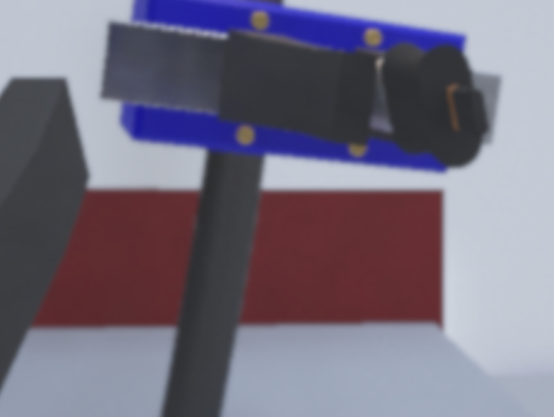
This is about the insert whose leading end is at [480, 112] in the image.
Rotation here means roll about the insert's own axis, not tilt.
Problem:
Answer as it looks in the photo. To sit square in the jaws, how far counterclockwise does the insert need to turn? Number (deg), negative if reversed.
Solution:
-20
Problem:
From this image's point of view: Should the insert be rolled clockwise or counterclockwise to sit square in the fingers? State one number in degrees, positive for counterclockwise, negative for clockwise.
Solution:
-20
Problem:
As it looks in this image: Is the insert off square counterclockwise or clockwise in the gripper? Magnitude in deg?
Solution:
20 degrees counterclockwise
